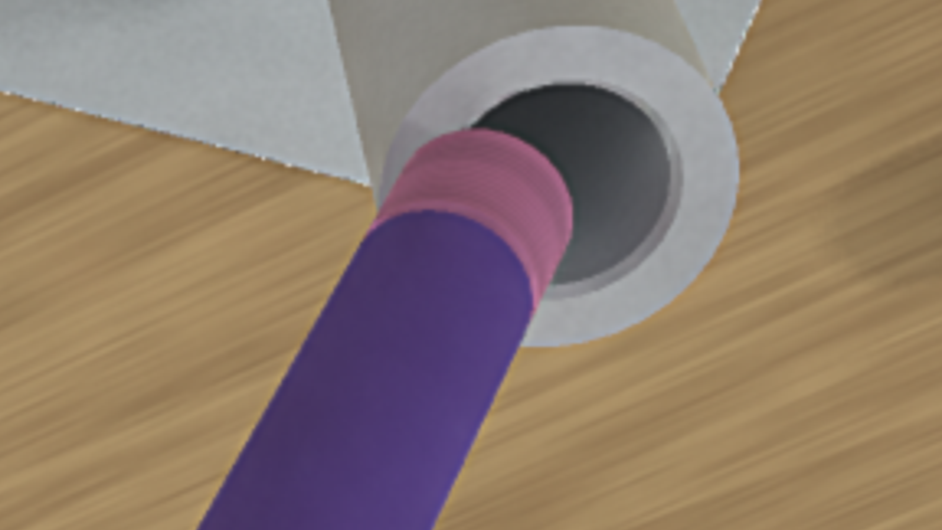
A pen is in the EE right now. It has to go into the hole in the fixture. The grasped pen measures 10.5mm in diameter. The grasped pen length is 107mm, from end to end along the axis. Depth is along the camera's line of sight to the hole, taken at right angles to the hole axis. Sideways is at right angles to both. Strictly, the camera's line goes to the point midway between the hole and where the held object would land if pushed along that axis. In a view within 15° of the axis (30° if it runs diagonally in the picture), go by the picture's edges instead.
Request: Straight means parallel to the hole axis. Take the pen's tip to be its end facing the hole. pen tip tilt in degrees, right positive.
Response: 21
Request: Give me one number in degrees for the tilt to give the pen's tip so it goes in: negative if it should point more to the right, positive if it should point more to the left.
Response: +21°
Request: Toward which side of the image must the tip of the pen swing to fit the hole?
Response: Left
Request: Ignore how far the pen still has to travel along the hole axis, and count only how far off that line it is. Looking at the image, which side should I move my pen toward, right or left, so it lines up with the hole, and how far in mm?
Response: Right, 4.0 mm
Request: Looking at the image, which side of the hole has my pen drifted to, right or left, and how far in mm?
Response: Left, 4.0 mm
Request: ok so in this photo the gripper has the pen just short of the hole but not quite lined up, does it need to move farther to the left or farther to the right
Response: farther to the right
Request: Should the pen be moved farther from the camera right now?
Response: Yes
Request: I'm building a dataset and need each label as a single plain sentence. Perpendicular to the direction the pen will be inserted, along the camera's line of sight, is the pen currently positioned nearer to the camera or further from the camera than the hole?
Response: It is positioned nearer to the camera.
